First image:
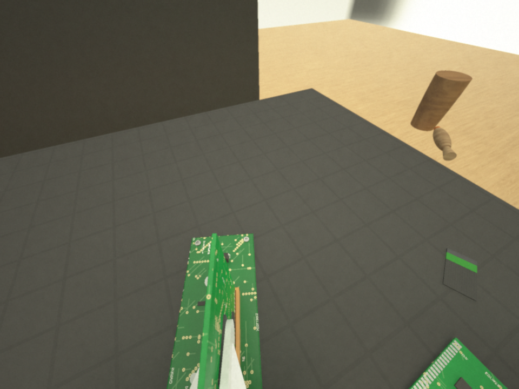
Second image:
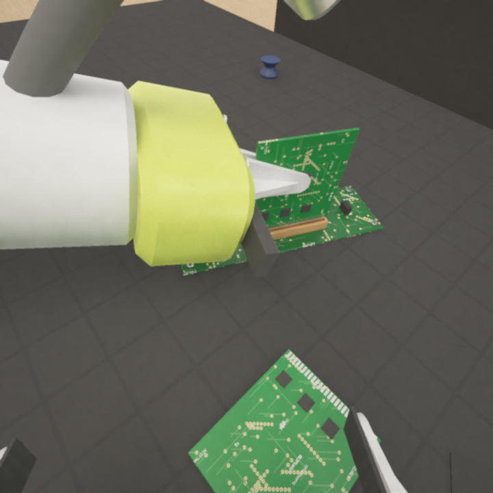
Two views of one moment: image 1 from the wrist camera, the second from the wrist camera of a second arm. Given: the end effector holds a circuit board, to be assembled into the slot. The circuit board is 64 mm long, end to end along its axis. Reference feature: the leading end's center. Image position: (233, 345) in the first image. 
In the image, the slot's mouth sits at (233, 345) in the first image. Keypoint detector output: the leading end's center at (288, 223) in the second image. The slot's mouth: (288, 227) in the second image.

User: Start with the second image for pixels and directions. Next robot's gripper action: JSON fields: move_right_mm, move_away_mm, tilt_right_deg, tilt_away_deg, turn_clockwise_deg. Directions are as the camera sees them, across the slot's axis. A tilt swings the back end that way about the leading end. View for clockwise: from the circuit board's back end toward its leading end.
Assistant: {"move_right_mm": 0.0, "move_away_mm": 0.0, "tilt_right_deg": 0, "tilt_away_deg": 0, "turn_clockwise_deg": 0}
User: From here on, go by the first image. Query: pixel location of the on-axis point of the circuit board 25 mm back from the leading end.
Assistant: (226, 339)
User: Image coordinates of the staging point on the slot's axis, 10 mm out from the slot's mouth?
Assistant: (231, 343)
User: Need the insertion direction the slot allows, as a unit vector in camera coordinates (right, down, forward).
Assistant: [0.01, 0.66, 0.75]
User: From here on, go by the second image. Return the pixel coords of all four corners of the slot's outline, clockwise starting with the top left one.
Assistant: (249, 234), (323, 218), (324, 220), (250, 236)
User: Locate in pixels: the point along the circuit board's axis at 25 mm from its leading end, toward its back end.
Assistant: (295, 195)
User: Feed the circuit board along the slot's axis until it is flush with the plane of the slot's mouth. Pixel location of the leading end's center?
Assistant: (288, 226)
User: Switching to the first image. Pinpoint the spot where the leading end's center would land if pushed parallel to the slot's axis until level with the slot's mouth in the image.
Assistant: (233, 345)
